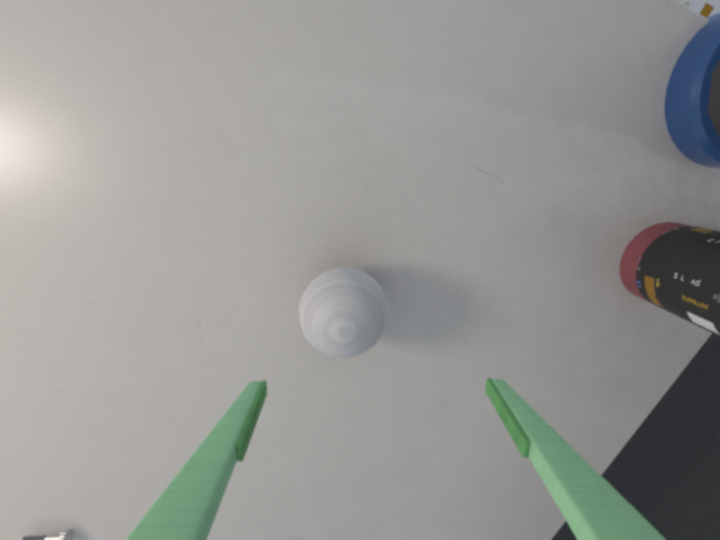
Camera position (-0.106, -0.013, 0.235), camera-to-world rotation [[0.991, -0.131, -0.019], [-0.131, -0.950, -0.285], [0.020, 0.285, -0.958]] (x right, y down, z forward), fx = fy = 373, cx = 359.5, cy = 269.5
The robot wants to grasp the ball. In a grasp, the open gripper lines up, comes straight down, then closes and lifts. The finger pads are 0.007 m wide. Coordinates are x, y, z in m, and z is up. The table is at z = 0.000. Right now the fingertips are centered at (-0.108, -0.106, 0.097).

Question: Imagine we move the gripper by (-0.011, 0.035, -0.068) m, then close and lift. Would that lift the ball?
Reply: No
